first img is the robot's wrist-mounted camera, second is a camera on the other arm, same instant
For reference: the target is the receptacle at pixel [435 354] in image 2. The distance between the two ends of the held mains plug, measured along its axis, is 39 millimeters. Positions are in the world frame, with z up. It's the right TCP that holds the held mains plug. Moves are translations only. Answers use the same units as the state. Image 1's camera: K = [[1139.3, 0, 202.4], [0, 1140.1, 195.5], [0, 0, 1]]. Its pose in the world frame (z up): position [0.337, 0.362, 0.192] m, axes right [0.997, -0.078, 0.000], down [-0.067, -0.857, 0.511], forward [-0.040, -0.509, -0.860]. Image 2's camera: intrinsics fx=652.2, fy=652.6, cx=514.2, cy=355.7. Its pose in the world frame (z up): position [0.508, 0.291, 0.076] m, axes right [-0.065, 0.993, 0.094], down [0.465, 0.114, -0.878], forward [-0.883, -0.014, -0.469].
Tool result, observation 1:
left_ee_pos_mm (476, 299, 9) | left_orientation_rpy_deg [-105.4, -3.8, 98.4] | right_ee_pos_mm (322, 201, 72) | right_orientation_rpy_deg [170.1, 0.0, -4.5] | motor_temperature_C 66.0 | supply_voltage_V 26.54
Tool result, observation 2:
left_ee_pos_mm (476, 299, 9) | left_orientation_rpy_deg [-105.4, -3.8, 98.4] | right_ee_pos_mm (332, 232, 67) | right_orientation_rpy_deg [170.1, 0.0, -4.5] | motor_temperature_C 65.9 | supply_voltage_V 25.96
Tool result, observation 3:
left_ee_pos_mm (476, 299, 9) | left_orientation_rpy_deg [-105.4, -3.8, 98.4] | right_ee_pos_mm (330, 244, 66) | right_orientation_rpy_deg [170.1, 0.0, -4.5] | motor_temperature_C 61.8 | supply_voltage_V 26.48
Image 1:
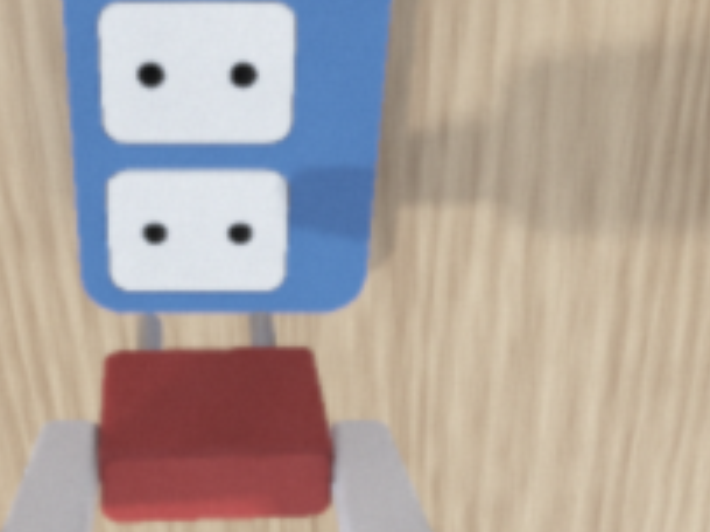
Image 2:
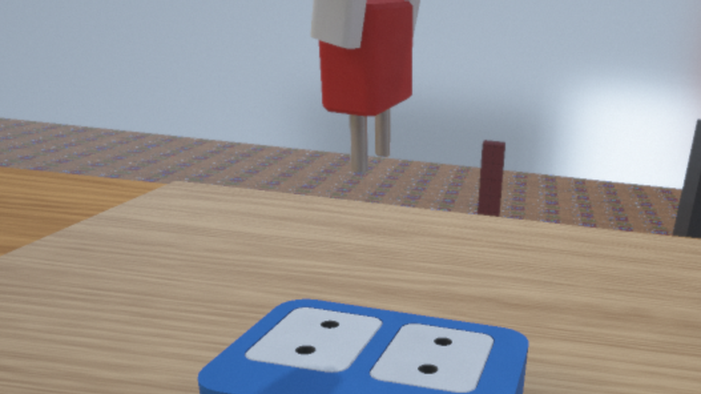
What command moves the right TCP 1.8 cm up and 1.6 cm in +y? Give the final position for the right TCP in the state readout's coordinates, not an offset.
(330, 260, 84)
